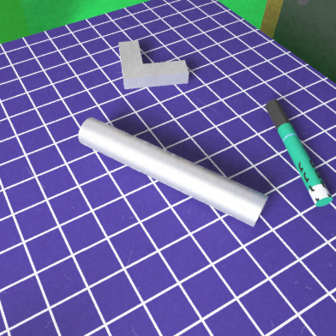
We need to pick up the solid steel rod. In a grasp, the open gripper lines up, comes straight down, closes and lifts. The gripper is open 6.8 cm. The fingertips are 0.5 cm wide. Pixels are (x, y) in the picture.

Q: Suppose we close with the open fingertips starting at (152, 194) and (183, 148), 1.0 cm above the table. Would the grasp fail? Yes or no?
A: No
